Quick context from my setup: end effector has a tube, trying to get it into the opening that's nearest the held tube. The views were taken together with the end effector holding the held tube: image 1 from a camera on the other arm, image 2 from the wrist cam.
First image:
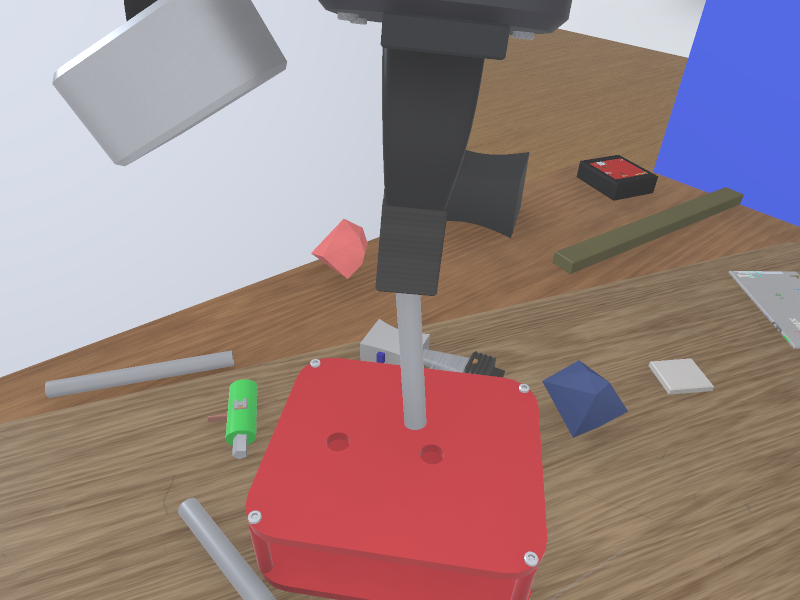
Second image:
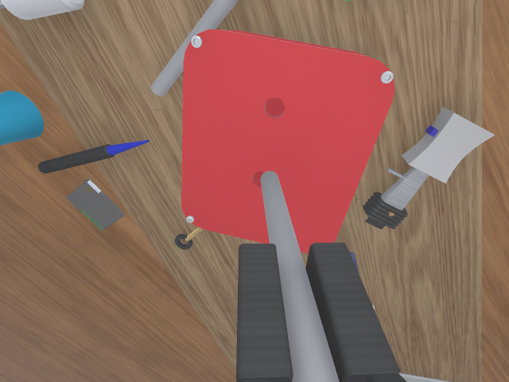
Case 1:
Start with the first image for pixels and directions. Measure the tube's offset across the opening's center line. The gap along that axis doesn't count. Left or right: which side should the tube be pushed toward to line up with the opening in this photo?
right
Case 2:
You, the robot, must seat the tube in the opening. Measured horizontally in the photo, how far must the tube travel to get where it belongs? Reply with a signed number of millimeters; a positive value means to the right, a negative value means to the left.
+6.7 mm
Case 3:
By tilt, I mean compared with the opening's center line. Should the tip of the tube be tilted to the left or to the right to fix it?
The tip should be tilted to the left.
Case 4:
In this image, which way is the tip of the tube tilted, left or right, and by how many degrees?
Right, 6 degrees
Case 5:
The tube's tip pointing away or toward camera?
toward
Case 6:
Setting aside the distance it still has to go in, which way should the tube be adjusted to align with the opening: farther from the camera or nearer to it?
Nearer
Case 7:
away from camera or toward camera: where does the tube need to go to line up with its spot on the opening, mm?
toward camera, 4.6 mm
